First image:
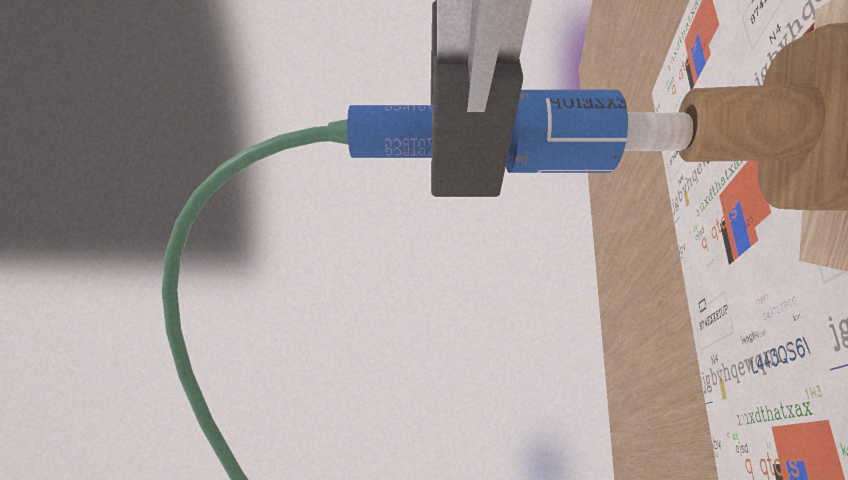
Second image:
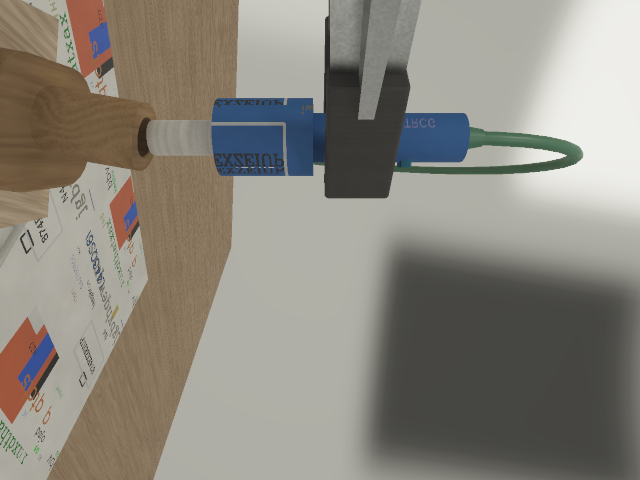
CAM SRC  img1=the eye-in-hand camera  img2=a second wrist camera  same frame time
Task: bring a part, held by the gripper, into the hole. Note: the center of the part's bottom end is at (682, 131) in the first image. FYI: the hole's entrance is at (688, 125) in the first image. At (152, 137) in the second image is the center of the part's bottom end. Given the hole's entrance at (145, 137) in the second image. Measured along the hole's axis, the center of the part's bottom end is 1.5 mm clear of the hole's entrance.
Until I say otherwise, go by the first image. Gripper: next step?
Tilt the part's rear end 9.7 deg further from the camera, pivoting on its leading end. Shift the part 1.6 mm toward the top of the picture. Then slide it straight in.
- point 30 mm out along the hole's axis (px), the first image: (575, 129)
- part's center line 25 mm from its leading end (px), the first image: (592, 131)
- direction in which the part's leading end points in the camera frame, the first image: [1.00, 0.00, 0.00]
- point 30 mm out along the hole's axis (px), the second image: (247, 155)
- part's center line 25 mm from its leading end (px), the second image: (237, 137)
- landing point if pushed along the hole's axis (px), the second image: (147, 137)
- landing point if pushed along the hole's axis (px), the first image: (688, 131)
